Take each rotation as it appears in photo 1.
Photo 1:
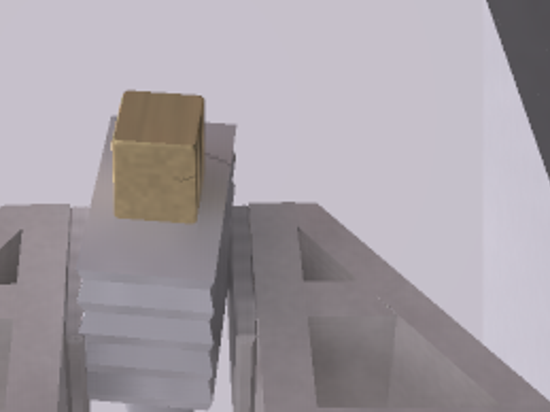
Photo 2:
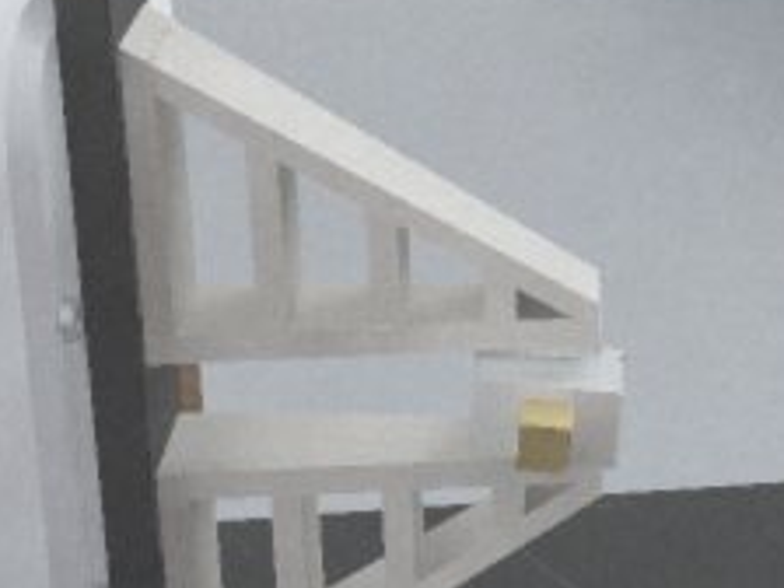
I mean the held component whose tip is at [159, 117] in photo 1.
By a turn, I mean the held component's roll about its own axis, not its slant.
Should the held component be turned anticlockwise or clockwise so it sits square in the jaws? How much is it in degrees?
7 deg anticlockwise
